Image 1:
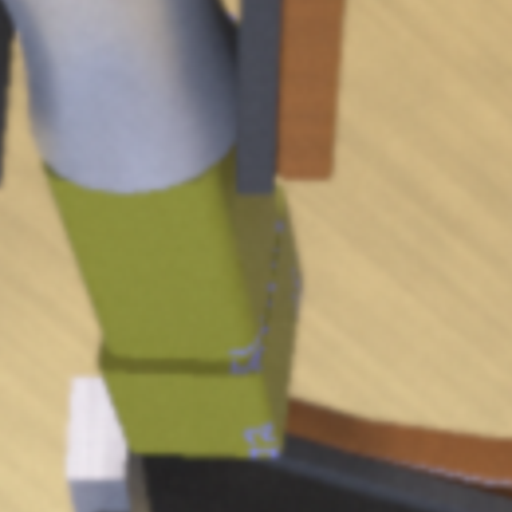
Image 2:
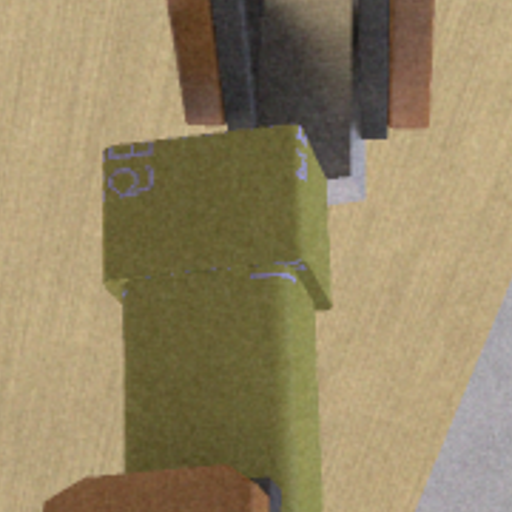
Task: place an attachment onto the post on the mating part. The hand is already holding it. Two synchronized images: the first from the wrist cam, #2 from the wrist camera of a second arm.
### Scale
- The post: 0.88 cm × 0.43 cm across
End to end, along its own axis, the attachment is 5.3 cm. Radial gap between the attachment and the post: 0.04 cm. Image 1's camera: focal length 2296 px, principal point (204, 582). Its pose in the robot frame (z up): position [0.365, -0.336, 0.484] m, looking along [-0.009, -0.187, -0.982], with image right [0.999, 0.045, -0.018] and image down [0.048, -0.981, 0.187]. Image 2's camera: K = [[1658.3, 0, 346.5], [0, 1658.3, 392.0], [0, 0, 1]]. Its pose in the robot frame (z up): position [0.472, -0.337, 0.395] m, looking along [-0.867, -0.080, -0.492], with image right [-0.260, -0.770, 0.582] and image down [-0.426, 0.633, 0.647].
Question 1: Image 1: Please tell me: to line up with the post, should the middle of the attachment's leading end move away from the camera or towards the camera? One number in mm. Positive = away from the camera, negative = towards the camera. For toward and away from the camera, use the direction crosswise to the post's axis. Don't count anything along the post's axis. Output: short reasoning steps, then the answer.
Image 1: leading end at (216, 362), post at (98, 427)
Image 2: leading end at (217, 163), post at (309, 195)
Let g be the gap along the axis, d the offset away from image 1's camera, and s the offset to the right in image 1
s ≈ 9.5 mm
In image 1 it looks 3.3 mm out along the axis: 0.53 g + 0.85 d - 0.04 s = 3.3
In image 2 it looks -2.5 mm out along the axis: 0.88 g + 0.21 d - 0.43 s = -2.5
Solving: g = 0.9 mm, d = 3.8 mm
So: -3.8
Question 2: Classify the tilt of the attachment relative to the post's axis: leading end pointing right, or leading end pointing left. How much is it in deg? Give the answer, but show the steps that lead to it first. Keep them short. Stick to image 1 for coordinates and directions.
Leading end at (216, 362)
30 mm back along its center line: (147, 117)
If it were straight, that would be at (193, 108)
The difference has a component of 46.5 px left
At about 15.51 px/mm, that's 46.5 / 15.51 = 3.0 mm
Its rear end leans asin(3.0 / 30) = 6° that way, so its leading end points right
So: Right, 6°
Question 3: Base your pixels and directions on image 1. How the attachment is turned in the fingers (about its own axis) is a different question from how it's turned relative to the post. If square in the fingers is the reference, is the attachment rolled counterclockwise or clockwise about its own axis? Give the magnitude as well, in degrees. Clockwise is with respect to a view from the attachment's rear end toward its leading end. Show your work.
Across its leading end, its midline runs from (140, 360) to (293, 364)
Square in the fingers, that would run from (139, 367) to (294, 358)
So it's rolled about 6° clockwise
So: Clockwise, 6°
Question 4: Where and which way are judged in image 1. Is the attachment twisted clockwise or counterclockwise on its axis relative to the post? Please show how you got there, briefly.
Across its leading end, its midline runs from (140, 360) to (293, 364)
Matched to the post, that would run from (139, 367) to (294, 357)
So it's rolled about 6° clockwise
So: Clockwise
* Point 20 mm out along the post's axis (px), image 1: (70, 274)
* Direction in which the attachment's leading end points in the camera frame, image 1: [0.15, 0.44, 0.88]
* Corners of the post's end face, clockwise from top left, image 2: (253, 190), (351, 176), (365, 200), (269, 213)
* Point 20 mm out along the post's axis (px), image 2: (307, 409)
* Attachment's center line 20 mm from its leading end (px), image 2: (223, 394)
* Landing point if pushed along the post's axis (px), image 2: (217, 154)
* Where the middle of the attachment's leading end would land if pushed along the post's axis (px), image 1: (216, 369)
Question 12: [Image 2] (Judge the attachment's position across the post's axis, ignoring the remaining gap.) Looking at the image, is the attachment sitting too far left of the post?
Yes
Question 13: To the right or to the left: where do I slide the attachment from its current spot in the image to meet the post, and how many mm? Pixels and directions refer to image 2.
To the right, 7.8 mm
